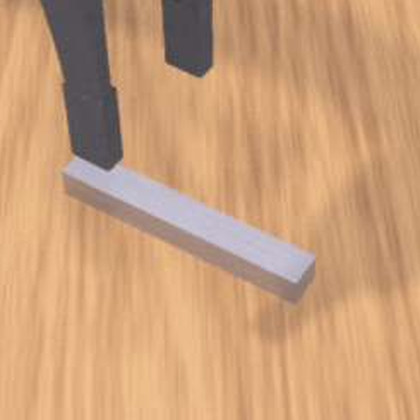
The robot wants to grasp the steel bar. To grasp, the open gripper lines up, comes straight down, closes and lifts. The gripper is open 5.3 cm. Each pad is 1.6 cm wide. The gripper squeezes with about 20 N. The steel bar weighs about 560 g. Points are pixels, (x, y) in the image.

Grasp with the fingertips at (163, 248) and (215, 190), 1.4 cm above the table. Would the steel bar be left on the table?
No
